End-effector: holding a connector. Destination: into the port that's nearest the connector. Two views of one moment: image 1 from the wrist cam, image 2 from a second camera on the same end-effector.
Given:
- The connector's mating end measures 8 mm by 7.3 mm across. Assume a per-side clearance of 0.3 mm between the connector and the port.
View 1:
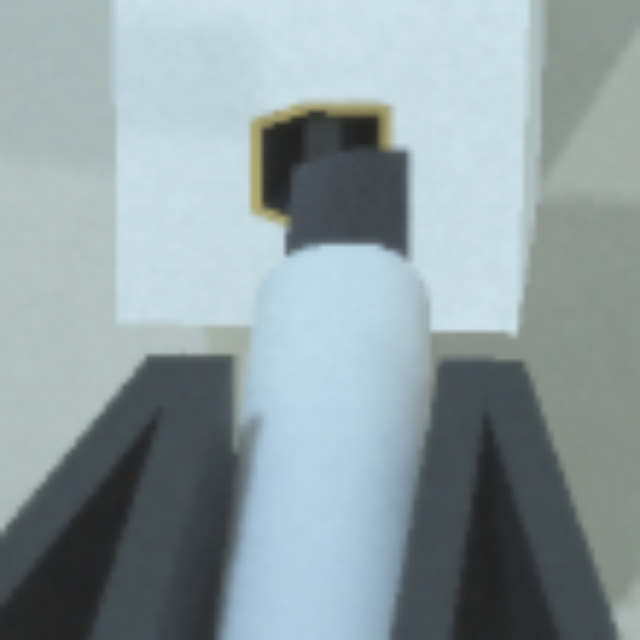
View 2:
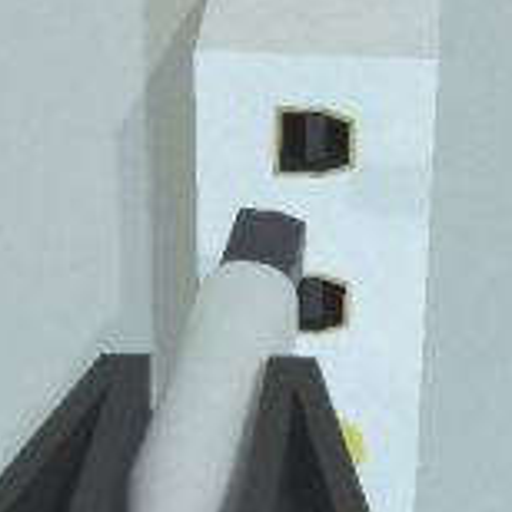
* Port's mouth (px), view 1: [321, 168]
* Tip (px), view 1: [352, 200]
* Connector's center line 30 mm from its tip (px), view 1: [325, 551]
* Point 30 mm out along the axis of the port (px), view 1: [243, 456]
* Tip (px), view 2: [272, 239]
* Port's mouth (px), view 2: [314, 142]
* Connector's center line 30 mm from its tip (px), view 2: [209, 435]
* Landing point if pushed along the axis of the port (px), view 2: [283, 174]
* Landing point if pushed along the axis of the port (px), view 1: [375, 107]
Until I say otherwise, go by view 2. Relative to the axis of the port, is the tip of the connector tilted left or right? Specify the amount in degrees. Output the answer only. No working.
Right, 6 degrees
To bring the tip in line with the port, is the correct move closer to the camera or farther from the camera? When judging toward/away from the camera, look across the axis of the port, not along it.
Closer
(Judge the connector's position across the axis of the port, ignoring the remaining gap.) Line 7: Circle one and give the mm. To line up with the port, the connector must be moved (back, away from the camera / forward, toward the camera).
Forward, toward the camera, 5.1 mm
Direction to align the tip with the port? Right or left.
Right
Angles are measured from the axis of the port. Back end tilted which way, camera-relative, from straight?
Toward the camera.
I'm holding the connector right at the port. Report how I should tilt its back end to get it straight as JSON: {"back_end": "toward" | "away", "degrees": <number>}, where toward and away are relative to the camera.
{"back_end": "away", "degrees": 4}
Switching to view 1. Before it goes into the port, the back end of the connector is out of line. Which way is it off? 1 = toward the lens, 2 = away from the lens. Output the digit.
2
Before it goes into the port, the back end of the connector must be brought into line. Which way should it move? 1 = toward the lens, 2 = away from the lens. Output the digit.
1
